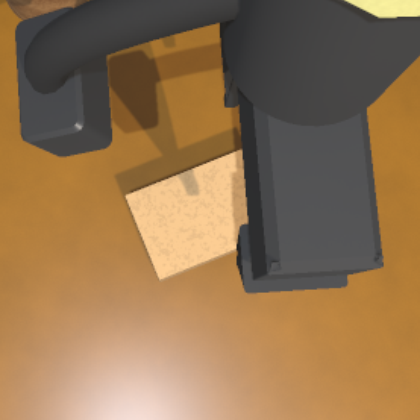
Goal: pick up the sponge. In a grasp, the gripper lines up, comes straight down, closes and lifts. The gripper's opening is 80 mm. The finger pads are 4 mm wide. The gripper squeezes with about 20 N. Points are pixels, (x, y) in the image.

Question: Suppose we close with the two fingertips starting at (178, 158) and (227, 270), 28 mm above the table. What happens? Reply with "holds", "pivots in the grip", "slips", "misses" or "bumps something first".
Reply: misses
